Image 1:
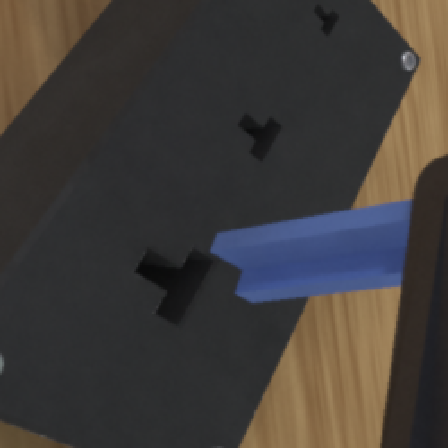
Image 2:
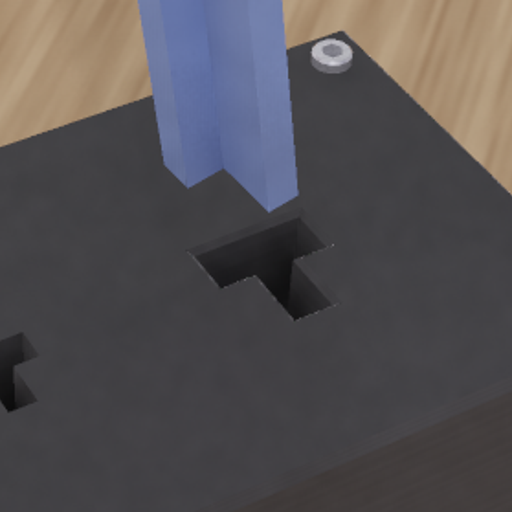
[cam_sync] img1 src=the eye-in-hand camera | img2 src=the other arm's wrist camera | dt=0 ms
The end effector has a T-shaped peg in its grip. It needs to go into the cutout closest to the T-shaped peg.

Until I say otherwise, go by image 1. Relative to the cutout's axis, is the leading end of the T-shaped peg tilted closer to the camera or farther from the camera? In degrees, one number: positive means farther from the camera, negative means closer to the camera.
-3.8
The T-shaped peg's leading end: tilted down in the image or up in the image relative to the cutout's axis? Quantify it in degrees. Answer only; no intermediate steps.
8.8 degrees down
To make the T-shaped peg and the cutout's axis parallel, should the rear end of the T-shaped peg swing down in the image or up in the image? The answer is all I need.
down
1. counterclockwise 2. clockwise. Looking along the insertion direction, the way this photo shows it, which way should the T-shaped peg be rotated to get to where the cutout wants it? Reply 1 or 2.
2
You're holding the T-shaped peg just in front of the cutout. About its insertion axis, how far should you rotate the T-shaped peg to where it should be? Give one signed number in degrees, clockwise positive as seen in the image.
+3.4°
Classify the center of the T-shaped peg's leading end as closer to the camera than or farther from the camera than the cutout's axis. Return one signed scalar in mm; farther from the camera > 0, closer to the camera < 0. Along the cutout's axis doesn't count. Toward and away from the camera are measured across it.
2.2
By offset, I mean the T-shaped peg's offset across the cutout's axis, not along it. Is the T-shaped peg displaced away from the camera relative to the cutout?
Yes
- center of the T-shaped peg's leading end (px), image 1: (239, 257)
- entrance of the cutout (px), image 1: (171, 276)
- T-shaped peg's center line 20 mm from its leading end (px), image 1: (323, 244)
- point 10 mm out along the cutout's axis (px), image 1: (204, 280)
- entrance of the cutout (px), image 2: (280, 269)
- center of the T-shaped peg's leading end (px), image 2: (248, 169)
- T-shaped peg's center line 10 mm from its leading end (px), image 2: (239, 94)
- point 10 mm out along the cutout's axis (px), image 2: (287, 198)
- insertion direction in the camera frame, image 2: [-0.01, 0.64, 0.77]
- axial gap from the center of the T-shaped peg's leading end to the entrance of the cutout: 15.6 mm
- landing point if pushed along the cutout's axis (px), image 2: (238, 283)
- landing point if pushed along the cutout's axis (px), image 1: (187, 253)
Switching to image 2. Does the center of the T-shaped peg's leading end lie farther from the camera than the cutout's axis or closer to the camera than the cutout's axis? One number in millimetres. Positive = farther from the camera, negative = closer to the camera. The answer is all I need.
-2.6
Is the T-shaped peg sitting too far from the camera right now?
No
